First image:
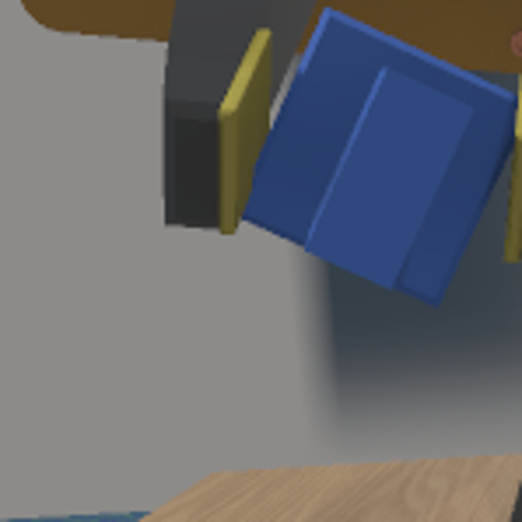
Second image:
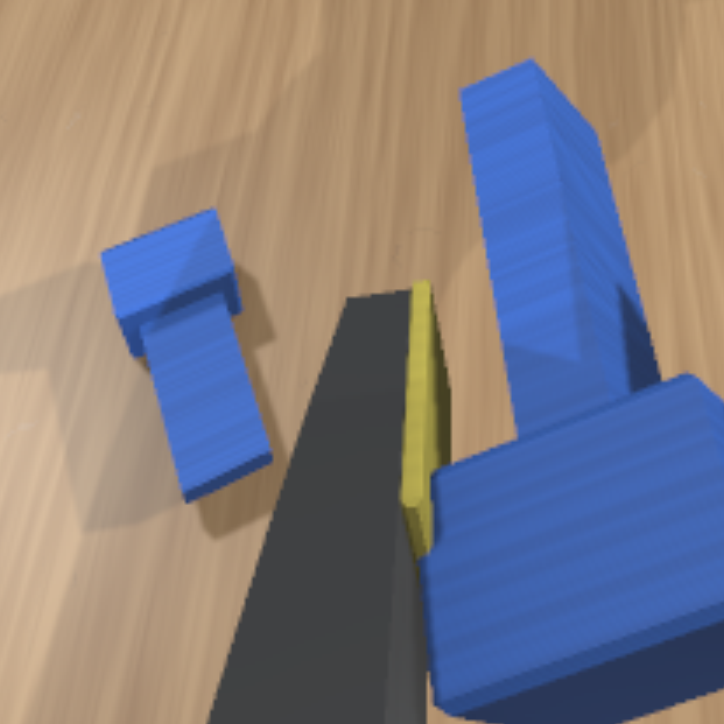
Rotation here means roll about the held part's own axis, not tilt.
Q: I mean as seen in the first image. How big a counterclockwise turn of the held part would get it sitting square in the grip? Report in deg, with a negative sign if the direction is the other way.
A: 20

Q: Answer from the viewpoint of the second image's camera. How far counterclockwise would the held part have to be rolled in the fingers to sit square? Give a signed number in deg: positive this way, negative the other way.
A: -20

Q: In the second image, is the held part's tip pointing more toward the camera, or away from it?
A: Away

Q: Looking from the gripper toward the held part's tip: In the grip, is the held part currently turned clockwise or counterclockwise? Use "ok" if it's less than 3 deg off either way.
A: Counterclockwise

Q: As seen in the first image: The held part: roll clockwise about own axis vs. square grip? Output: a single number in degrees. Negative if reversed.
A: 20
